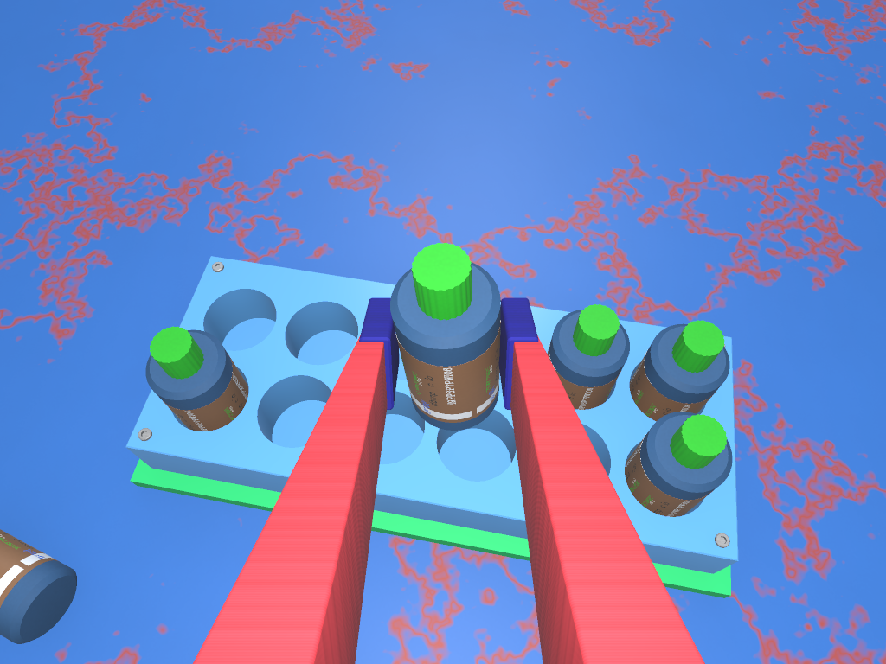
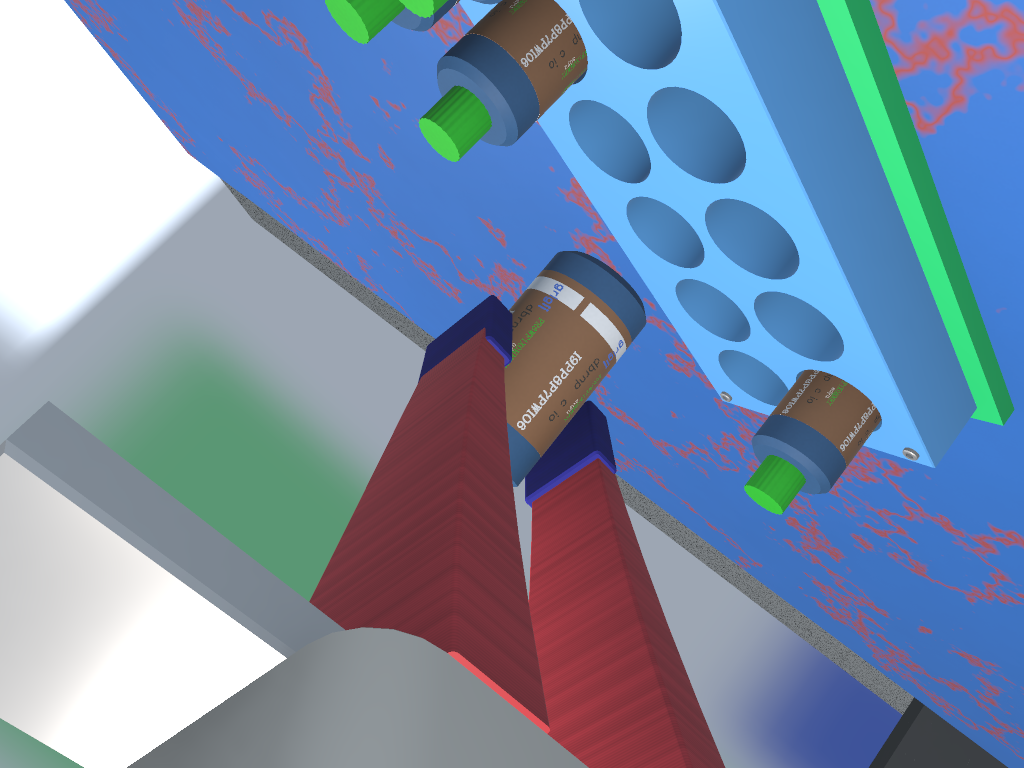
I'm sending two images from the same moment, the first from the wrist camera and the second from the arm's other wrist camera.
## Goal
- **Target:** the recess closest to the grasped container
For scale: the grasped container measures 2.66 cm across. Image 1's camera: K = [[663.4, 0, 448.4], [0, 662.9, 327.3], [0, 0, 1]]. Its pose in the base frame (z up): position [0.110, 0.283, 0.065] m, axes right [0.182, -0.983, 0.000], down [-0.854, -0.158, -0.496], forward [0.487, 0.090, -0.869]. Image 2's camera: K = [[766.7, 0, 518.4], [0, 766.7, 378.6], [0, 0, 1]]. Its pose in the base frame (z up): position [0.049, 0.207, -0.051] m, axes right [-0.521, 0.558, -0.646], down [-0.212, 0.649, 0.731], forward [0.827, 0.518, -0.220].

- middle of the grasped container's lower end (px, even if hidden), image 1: (455, 392)
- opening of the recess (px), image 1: (476, 442)
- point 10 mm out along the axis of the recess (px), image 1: (477, 432)
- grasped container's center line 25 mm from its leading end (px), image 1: (450, 351)
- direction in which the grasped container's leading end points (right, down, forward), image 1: [0.06, 0.53, 0.85]
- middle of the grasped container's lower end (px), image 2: (604, 284)
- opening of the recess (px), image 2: (694, 137)
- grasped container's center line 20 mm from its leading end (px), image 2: (552, 349)
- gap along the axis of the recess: 42.3 mm
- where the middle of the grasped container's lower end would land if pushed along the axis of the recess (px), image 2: (711, 163)
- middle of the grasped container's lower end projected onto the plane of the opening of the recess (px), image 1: (454, 440)
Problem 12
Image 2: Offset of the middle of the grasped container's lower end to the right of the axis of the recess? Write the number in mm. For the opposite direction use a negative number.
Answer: 7.4
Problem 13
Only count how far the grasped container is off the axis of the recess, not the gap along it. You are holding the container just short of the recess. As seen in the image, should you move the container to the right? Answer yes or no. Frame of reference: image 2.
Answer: No
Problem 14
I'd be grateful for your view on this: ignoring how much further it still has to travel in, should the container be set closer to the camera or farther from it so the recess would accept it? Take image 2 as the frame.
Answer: closer
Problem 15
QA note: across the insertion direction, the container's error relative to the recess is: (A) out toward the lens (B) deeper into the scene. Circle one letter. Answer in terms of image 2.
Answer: B
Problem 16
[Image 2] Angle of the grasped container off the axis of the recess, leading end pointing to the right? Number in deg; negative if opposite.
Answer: -2
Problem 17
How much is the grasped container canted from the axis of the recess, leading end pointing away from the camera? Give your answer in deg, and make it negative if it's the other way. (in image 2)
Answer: -3
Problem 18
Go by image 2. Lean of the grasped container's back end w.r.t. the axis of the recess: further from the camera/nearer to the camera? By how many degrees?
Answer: further, 3 deg
